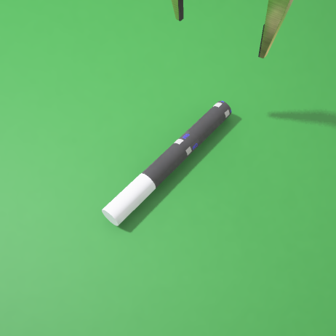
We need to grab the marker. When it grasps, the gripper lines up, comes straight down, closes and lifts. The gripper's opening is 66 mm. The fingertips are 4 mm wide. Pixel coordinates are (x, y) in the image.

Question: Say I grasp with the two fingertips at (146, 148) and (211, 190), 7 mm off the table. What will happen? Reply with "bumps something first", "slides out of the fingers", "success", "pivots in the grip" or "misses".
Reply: success
